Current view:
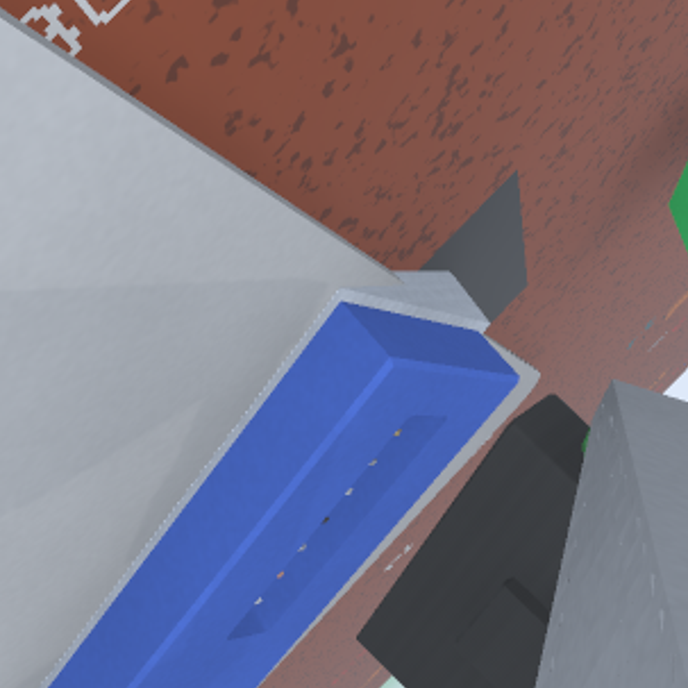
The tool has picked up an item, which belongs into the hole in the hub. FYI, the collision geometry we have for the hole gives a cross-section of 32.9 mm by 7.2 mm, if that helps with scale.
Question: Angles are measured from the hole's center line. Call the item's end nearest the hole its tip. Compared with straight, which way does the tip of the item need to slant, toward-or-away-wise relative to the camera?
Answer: Away from the camera

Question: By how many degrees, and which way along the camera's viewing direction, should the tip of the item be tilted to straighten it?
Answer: 10° away from the camera

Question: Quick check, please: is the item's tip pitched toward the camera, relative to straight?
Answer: Yes

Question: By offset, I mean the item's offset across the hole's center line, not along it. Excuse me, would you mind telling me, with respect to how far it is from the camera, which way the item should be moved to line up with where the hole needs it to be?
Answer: Farther from the camera

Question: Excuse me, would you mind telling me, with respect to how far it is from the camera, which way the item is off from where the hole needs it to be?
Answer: Too near the camera

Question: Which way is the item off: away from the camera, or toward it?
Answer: toward

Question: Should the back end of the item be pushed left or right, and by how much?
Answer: Left, 6°

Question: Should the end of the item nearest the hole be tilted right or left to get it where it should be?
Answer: right

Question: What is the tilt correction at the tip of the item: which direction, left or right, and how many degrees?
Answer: Right, 6°

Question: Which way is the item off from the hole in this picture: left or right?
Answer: right

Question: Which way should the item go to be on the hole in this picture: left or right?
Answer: left
